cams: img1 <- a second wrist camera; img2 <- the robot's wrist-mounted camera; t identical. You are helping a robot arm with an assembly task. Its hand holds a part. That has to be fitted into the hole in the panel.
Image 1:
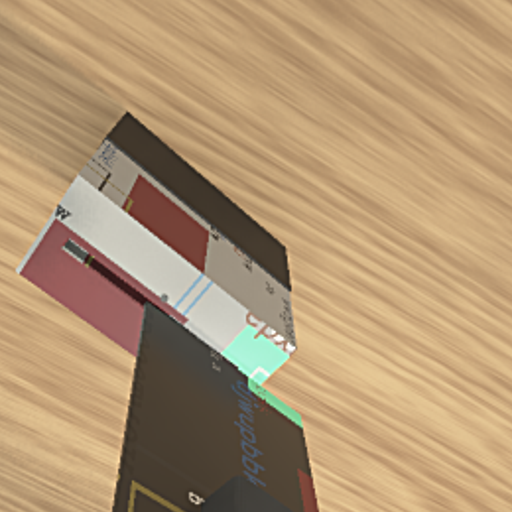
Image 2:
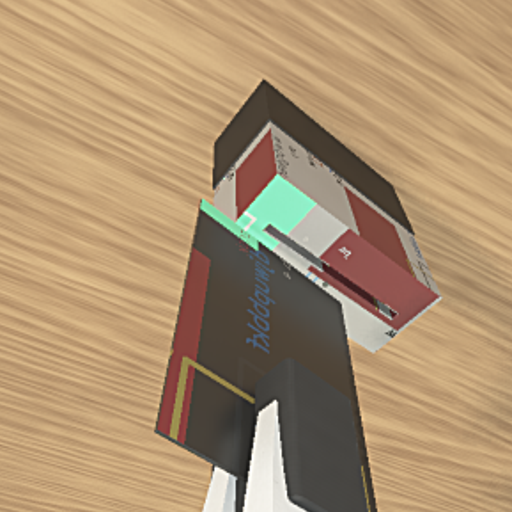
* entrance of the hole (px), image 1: [154, 310]
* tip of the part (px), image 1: [227, 362]
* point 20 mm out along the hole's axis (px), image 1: [144, 345]
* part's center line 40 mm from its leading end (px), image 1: [231, 458]
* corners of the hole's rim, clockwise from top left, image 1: [68, 239], [237, 367], [231, 373], [63, 247]
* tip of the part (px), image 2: [274, 254]
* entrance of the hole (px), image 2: [335, 275]
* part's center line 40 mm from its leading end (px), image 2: [276, 339]
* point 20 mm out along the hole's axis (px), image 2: [344, 315]
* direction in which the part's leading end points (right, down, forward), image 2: [0.04, -0.62, 0.78]
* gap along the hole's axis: 5.5 mm
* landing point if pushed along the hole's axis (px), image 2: [273, 244]
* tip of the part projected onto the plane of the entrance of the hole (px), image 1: [227, 352]
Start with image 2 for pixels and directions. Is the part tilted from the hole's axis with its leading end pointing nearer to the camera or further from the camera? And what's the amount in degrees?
further, 3°
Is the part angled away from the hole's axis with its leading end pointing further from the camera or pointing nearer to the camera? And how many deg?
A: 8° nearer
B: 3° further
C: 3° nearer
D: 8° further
B
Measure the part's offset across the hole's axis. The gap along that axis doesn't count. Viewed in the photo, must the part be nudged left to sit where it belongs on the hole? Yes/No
No
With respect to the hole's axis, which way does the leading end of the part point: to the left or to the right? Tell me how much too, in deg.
right, 2°
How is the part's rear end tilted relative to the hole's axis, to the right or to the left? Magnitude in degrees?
left, 2°
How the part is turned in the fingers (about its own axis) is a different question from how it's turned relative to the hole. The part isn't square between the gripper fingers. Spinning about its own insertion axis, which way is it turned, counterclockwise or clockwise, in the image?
counterclockwise
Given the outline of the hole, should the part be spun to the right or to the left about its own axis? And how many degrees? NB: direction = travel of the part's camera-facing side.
left, 1°
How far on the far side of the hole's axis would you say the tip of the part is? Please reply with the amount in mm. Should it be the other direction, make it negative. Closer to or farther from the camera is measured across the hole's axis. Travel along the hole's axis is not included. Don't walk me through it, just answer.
-15.6
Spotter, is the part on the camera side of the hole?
Yes
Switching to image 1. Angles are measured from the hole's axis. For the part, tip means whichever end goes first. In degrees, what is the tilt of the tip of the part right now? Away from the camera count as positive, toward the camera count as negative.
-2°
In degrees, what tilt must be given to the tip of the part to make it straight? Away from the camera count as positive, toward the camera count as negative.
+2°
